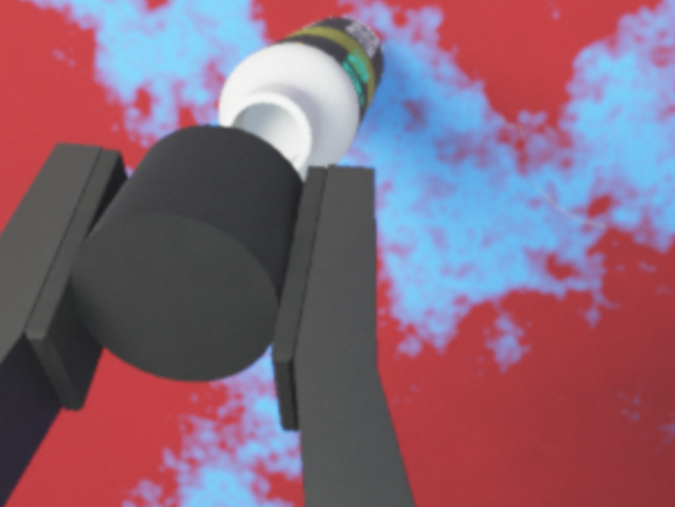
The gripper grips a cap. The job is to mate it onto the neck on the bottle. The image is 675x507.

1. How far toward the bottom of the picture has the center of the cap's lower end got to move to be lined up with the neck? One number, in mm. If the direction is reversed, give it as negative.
-0.6
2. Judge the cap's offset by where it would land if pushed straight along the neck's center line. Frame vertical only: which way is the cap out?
Toward the bottom
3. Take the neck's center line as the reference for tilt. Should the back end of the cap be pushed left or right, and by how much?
Right, 2°
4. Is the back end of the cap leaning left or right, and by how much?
Left, 2°
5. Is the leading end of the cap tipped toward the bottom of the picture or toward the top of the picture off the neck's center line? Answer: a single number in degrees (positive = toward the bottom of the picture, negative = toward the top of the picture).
-17
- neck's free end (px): (265, 138)
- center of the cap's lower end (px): (222, 201)
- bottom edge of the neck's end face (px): (266, 183)
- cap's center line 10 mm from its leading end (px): (193, 263)
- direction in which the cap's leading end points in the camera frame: [0.10, -0.47, 0.88]
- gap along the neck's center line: 28.0 mm
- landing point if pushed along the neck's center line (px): (274, 143)
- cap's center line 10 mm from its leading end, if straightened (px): (195, 233)
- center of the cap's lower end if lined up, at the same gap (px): (210, 195)
